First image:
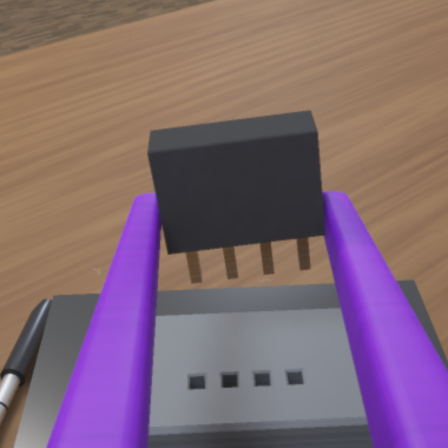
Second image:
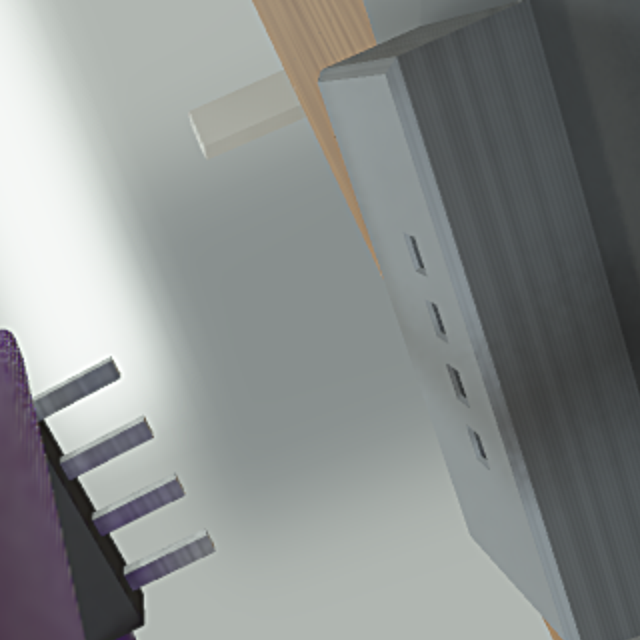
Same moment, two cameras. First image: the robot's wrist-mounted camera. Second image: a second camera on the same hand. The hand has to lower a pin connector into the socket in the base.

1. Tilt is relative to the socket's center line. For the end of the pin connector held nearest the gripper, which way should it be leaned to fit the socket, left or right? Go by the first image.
right

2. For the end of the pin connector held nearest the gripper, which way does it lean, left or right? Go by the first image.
left

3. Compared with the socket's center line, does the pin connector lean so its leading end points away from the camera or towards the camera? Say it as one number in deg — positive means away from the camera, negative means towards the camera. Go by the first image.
-1

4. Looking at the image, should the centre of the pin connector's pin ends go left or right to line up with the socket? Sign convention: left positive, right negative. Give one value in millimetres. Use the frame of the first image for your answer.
1.1

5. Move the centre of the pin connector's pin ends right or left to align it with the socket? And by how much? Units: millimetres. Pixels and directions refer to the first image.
Left, 1.1 mm
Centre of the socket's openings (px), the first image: (246, 379)
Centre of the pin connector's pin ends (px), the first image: (250, 272)
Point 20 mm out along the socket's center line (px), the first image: (245, 318)
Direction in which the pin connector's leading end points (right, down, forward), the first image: [0.12, 0.89, 0.43]
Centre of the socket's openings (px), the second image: (447, 353)
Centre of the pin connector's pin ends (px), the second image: (164, 455)
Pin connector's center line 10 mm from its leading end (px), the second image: (89, 493)
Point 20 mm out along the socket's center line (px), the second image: (279, 419)
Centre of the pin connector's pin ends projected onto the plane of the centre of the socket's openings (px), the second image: (445, 344)
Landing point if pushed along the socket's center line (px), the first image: (250, 379)
